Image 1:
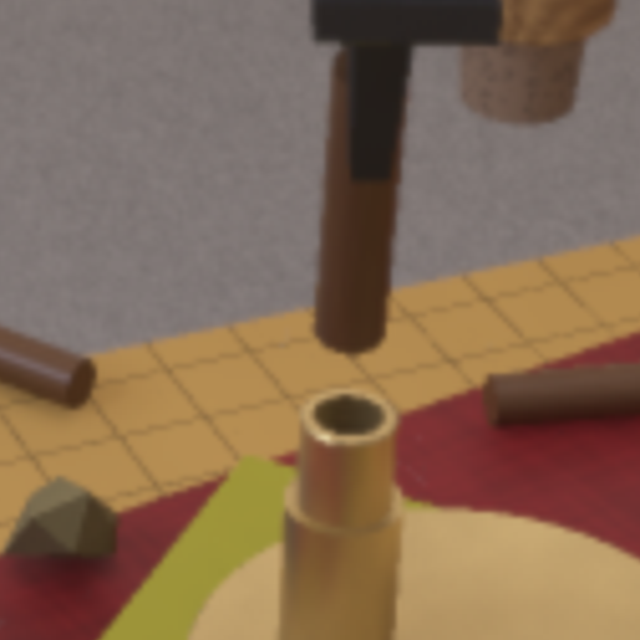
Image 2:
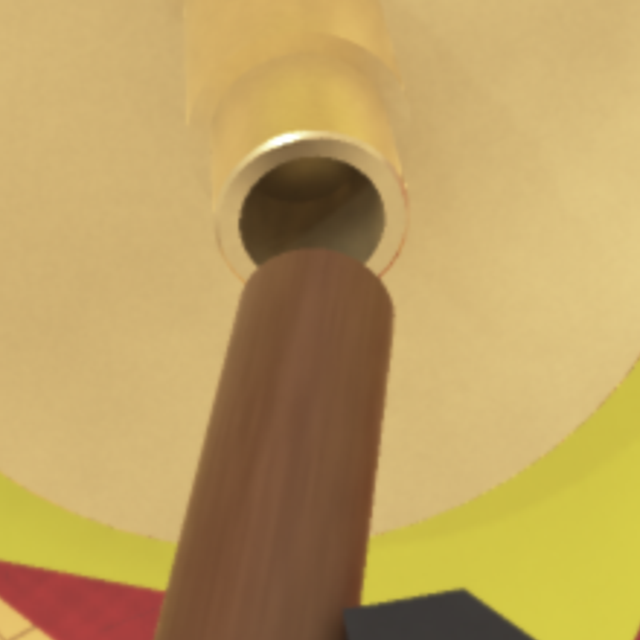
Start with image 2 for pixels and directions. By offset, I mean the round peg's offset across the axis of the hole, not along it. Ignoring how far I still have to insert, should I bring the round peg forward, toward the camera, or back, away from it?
I should bring it back.
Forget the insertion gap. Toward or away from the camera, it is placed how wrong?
Too much toward the camera
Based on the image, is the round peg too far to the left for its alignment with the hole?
Yes
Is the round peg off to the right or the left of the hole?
It's off to the left.
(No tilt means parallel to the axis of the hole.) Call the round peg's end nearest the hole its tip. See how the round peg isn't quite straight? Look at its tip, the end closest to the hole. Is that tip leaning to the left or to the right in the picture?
Right
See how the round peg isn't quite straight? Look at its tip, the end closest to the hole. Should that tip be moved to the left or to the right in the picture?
Left
